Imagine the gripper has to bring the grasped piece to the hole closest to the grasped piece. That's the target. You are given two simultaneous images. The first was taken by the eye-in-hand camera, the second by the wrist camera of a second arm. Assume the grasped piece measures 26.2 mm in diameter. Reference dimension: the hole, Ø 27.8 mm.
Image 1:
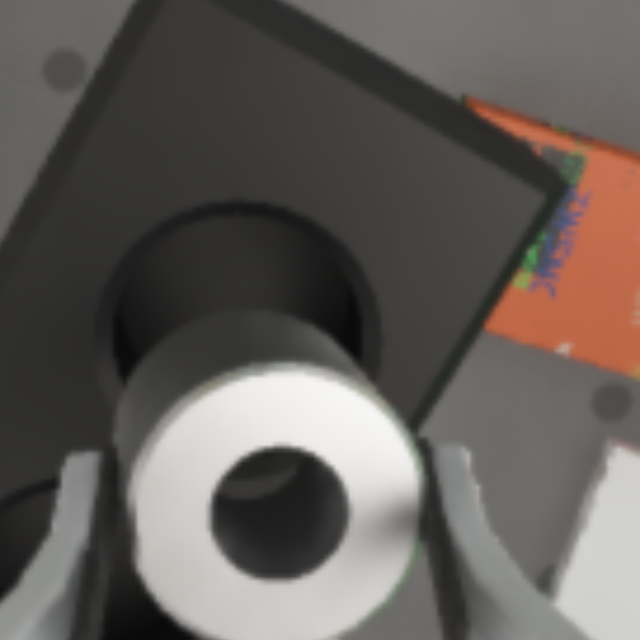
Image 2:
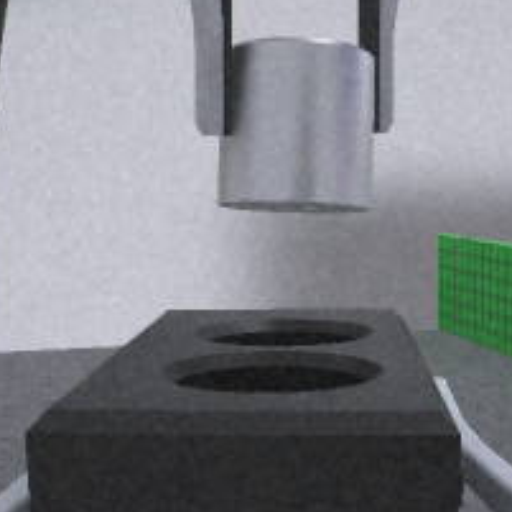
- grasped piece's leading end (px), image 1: (245, 439)
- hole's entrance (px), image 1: (238, 343)
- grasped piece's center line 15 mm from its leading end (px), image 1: (263, 479)
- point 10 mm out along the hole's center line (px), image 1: (240, 368)
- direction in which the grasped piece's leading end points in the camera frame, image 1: [-0.11, -0.22, 0.97]
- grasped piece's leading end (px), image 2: (294, 207)
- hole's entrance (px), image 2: (283, 331)
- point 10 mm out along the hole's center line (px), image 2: (282, 274)
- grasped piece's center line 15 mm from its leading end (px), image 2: (296, 119)
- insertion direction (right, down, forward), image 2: [0.01, 0.99, 0.13]
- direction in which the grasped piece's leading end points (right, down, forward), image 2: [-0.03, 1.00, 0.03]
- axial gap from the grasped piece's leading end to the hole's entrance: 21.6 mm
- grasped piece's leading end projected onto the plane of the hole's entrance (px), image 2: (295, 334)
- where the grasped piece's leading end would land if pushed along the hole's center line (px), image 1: (240, 378)
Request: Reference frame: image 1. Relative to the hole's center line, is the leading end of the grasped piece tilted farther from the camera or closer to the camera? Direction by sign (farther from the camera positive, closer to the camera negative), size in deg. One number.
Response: 3.6
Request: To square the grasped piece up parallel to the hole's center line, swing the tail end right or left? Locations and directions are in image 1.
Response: left
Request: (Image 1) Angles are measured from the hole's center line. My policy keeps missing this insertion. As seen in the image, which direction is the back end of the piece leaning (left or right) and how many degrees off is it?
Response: Right, 5.2 degrees
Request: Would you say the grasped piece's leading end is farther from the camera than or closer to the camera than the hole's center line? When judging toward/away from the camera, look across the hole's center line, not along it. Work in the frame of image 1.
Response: farther
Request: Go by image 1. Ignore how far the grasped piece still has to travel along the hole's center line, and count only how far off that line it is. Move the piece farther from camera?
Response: No
